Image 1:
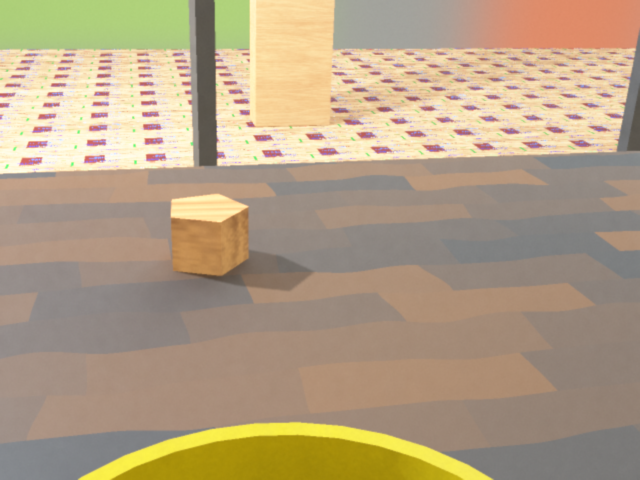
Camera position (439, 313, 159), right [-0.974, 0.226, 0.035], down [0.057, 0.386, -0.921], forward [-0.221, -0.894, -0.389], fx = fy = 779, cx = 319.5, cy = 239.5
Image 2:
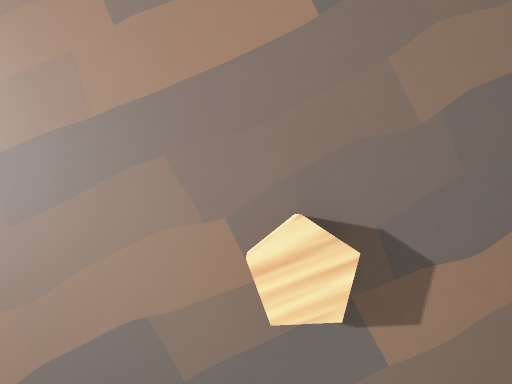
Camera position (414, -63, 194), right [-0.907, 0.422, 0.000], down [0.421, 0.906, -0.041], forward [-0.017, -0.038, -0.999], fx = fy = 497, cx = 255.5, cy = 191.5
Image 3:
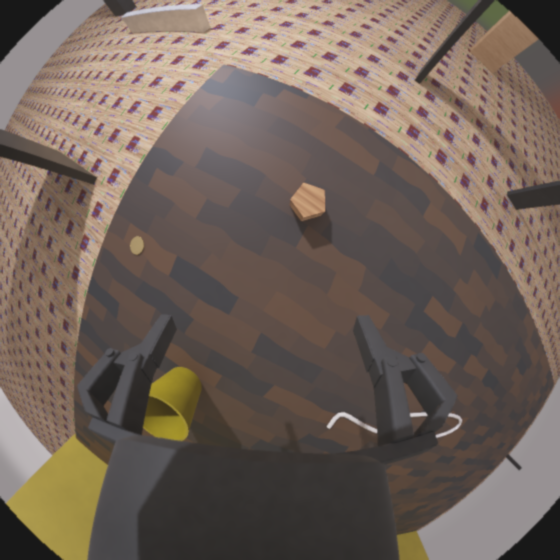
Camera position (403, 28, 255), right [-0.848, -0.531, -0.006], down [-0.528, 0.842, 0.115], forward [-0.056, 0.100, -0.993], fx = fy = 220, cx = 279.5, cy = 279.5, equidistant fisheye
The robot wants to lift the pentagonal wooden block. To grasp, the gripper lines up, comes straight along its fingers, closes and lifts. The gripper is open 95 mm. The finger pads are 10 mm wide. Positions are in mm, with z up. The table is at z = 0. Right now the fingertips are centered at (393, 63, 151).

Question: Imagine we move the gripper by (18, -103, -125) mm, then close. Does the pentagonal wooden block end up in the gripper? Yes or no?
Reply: Yes
